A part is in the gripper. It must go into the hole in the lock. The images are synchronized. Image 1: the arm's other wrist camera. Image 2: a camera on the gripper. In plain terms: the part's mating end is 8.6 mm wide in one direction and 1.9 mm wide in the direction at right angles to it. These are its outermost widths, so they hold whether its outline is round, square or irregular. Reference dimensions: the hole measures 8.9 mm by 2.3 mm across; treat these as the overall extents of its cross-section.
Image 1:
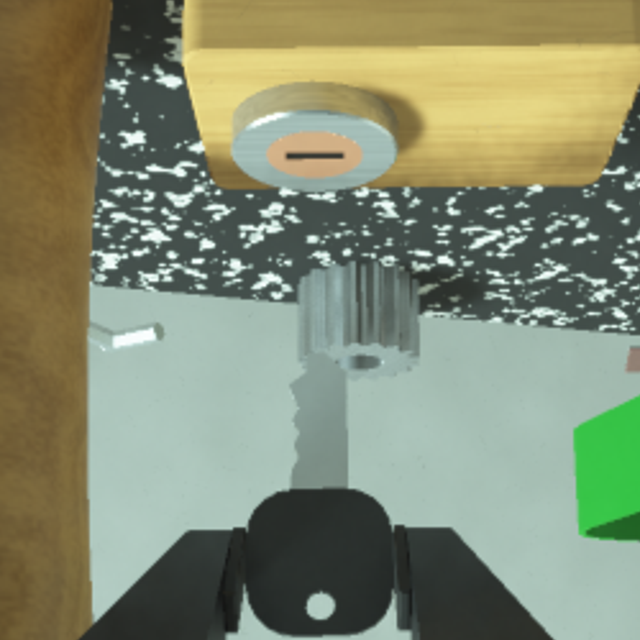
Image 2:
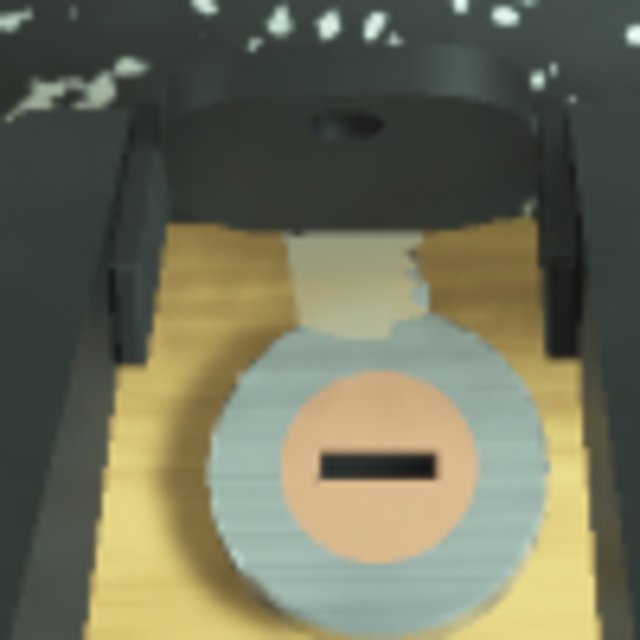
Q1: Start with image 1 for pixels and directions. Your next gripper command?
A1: It's lined up and straight, so guide it straight in.
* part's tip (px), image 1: [316, 354]
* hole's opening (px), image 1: [314, 155]
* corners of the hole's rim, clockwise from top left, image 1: [284, 152], [344, 151], [344, 158], [285, 159]
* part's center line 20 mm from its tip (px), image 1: [318, 489]
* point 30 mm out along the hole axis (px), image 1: [315, 343]
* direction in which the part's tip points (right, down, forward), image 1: [-0.02, -0.97, 0.22]
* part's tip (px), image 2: [368, 324]
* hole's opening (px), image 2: [378, 466]
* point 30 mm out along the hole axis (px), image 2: [370, 334]
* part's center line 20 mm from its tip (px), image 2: [357, 212]
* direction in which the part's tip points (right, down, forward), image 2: [0.01, 0.43, 0.90]
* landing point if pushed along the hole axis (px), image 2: [377, 464]
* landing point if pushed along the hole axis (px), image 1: [315, 155]
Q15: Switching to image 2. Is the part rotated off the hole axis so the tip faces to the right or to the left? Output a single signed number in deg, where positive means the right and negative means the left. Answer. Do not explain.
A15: 1
